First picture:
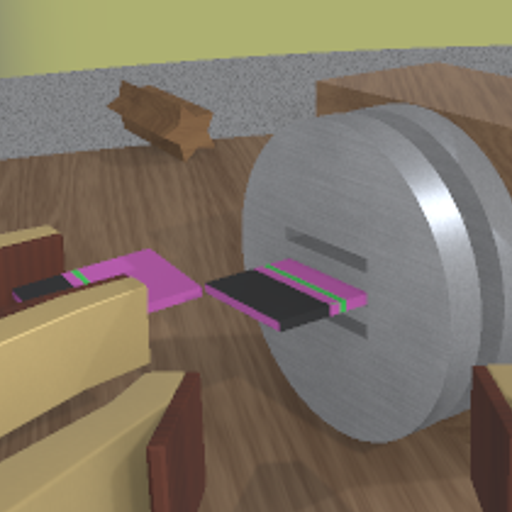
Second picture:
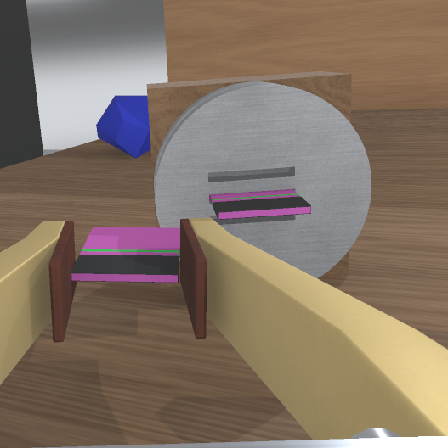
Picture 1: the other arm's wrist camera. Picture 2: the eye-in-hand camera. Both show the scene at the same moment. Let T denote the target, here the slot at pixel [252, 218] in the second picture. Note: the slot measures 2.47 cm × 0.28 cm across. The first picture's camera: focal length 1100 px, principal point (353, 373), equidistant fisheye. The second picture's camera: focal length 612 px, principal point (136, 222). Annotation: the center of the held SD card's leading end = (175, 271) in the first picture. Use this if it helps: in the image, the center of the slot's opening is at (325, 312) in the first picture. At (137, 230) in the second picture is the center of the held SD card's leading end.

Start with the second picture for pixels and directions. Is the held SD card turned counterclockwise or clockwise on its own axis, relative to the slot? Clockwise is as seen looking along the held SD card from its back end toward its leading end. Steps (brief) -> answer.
Across its leading end, its midline runs from (93, 230) to (181, 231)
Matched to the slot, that would run from (93, 232) to (181, 228)
So it's rolled about 3° clockwise
=> clockwise
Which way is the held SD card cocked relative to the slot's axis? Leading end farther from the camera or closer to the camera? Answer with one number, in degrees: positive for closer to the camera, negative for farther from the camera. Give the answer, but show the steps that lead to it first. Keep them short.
Leading end at (137, 230)
30 mm back along its center line: (125, 274)
If it were straight, that would be at (135, 267)
The difference has a component of 3.8 px farther from the camera
At about 4.23 px/mm, that's 3.8 / 4.23 = 0.9 mm
Its back end leans asin(0.9 / 30) = 2° that way, so its leading end points closer to the camera
=> 2
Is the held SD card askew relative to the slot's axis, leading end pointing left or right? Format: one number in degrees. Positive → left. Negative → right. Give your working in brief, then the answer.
Leading end at (137, 230)
30 mm back along its center line: (125, 274)
If it were straight, that would be at (135, 267)
The difference has a component of 11.8 px left
At about 4.42 px/mm, that's 11.8 / 4.42 = 2.7 mm
Its back end leans asin(2.7 / 30) = 5° that way, so its leading end points right
=> -5
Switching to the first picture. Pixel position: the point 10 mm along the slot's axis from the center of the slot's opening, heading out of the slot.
(283, 326)
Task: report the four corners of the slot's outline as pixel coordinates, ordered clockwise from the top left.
(287, 287), (367, 325), (367, 339), (287, 300)
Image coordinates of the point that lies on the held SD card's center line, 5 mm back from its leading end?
(154, 277)
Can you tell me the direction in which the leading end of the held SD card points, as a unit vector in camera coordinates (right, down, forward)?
[0.82, -0.30, 0.48]
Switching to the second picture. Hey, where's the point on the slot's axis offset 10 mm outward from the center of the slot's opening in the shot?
(258, 227)
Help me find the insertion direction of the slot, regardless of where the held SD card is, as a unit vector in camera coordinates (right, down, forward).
[0.01, -0.26, 0.97]
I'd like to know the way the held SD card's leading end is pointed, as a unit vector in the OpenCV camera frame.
[0.09, -0.31, 0.95]
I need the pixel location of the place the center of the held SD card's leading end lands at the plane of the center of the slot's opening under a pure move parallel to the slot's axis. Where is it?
(137, 218)
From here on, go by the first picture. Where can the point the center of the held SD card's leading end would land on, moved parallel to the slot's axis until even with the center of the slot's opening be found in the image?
(229, 256)
